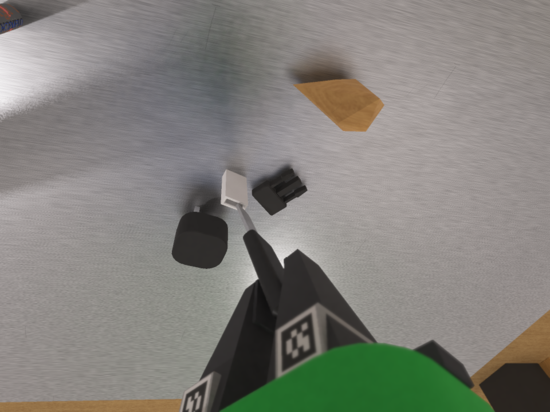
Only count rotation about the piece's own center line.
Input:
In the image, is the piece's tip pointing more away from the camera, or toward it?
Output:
Away
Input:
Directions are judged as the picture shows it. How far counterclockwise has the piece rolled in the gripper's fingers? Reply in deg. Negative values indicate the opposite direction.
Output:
-8
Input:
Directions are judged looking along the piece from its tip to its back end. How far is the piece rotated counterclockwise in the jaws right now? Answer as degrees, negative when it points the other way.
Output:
+8
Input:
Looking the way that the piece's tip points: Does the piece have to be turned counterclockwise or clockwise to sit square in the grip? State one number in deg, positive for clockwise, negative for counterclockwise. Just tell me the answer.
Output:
-8
